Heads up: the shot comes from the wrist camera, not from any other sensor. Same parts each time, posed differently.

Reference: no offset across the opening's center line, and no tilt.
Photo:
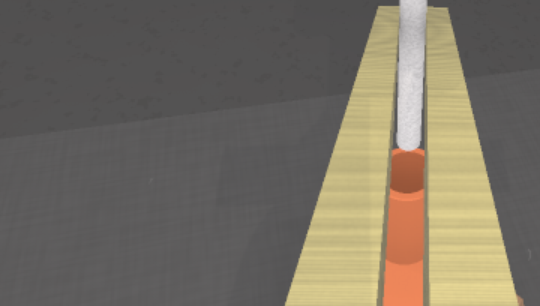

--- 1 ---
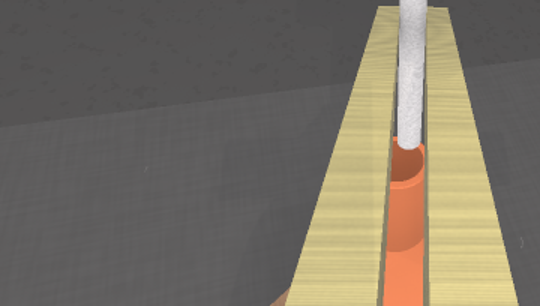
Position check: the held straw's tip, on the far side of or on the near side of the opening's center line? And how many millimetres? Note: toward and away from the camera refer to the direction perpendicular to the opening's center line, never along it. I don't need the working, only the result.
2.3 mm to the near side
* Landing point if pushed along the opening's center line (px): (408, 166)
